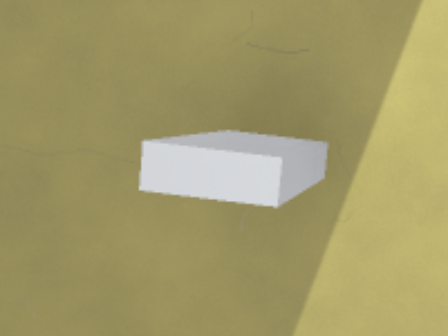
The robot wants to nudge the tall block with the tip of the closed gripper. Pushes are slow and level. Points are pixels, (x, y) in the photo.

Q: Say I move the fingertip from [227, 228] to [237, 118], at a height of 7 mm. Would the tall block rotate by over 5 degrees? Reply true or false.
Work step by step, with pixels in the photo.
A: In the photo, it goes mostly up.
The center of mass is at [248, 162]. Projected to the push's height, it's at [272, 155].
The push's line passes left of the center of mass.
Pushing up, left of the center of mass, turns it clockwise.
Answer: true
